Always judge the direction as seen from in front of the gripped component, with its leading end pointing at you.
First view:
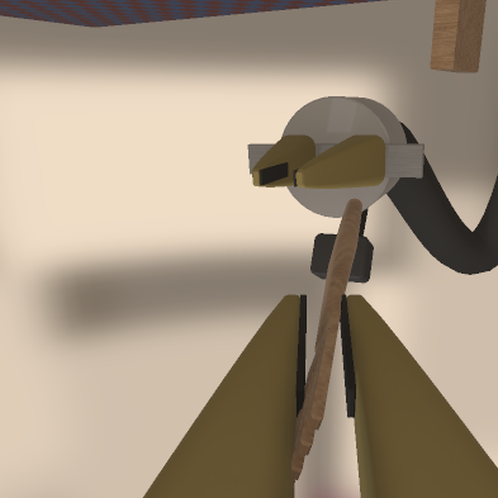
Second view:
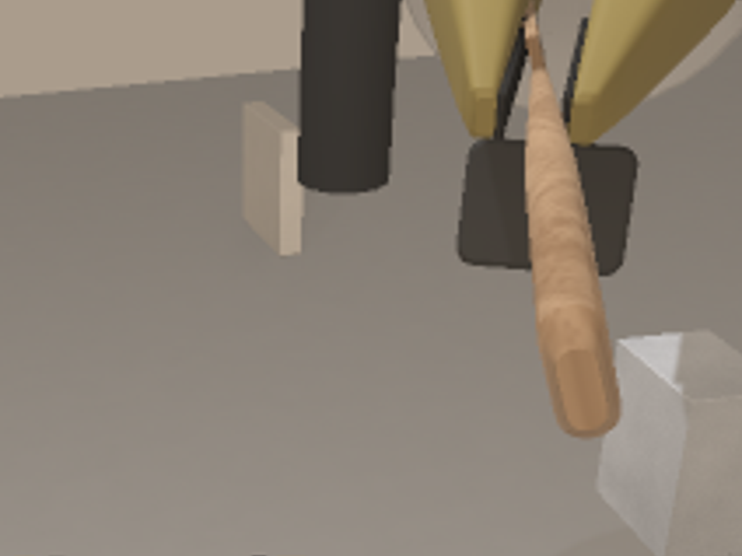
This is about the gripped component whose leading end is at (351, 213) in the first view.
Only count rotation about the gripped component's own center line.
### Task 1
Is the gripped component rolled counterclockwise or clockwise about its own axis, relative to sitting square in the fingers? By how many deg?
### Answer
18° counterclockwise
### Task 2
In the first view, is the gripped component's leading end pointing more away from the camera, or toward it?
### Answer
Away
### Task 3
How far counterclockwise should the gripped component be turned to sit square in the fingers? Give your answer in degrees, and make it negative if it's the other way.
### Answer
-18
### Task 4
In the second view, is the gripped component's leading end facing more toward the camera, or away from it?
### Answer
Toward
